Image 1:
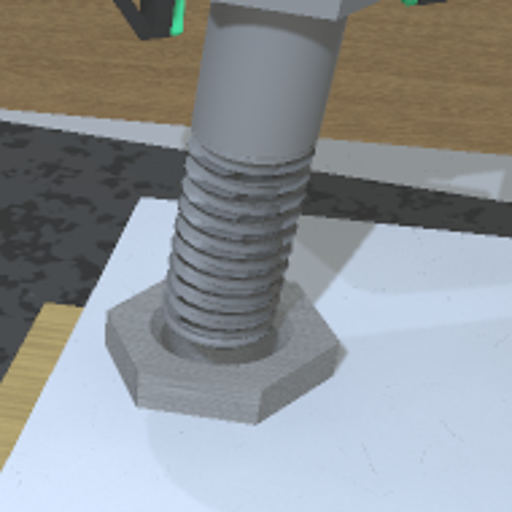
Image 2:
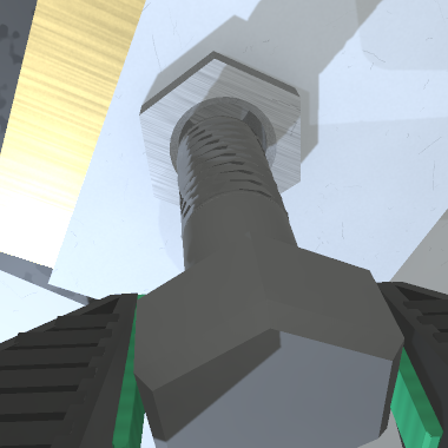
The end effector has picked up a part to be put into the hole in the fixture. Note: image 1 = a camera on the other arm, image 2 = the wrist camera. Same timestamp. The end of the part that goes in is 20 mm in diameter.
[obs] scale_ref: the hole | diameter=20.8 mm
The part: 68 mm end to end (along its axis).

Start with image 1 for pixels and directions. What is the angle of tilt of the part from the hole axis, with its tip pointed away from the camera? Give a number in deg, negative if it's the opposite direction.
+3
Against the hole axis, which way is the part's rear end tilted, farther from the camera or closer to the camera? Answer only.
Closer
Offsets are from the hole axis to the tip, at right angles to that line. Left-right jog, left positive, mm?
-1 mm
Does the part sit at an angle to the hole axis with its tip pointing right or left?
Left
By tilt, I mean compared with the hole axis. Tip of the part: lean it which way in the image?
Right
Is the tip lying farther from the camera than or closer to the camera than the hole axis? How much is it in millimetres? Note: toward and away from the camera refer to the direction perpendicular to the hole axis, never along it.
Closer, 1 mm
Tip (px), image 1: (216, 317)
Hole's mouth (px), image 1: (220, 325)
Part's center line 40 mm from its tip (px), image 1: (265, 73)
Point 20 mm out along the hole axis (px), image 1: (235, 212)
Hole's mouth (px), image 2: (223, 149)
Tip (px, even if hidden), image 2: (219, 154)
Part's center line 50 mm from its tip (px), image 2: (251, 309)
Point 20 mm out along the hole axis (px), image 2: (228, 190)
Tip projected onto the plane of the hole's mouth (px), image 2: (218, 151)
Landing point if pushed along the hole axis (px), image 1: (215, 327)
